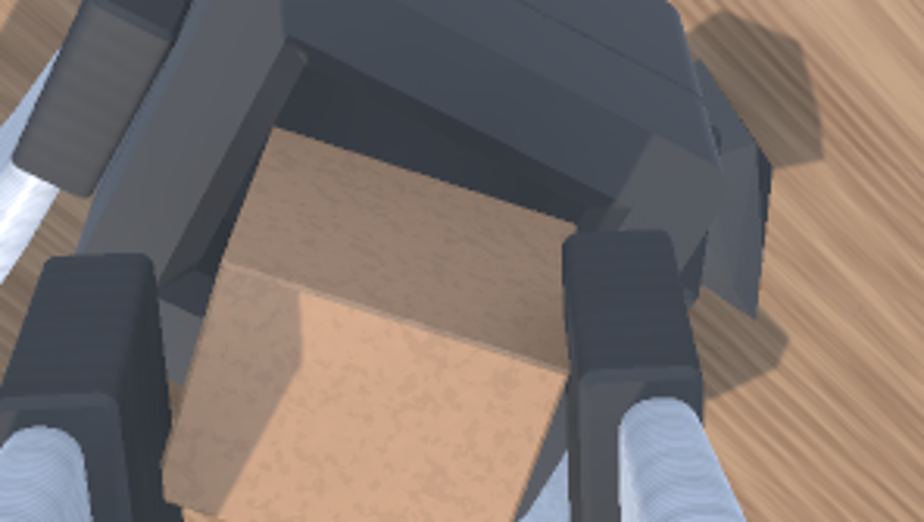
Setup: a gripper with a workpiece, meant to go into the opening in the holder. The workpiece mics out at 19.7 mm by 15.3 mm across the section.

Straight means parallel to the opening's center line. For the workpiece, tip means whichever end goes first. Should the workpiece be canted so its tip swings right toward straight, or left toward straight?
Left
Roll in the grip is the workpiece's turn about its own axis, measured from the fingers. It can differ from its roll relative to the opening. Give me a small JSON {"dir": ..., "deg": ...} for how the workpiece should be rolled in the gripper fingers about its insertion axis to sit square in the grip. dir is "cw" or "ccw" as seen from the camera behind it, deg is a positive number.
{"dir": "ccw", "deg": 20}
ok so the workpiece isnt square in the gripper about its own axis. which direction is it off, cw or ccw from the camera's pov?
cw
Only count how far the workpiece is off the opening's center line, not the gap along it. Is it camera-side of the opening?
No.
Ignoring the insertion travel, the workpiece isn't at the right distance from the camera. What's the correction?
Bring it closer to the camera.
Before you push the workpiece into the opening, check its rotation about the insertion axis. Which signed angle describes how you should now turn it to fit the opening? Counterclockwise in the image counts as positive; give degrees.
-11°
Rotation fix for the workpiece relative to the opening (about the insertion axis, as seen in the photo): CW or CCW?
CW
